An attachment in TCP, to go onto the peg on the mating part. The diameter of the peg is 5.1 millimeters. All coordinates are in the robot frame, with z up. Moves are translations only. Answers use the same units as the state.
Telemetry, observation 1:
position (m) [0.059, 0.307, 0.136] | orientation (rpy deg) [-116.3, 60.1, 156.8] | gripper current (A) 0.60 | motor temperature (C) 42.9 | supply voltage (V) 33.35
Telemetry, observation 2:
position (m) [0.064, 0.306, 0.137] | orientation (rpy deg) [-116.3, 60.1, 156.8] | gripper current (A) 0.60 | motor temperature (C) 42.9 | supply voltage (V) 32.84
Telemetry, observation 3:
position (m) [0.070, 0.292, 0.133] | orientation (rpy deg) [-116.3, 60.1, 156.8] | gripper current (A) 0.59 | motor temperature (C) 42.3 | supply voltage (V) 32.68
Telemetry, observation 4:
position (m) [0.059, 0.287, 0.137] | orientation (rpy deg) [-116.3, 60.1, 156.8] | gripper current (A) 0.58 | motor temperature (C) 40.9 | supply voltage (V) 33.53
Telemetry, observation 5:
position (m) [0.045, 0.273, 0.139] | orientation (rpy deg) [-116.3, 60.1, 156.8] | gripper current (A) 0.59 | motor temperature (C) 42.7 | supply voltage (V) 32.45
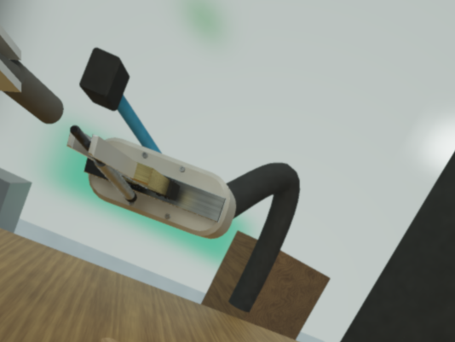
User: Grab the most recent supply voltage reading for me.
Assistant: 32.45 V
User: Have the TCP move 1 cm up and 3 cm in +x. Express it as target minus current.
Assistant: [0.030, 0.000, 0.010]
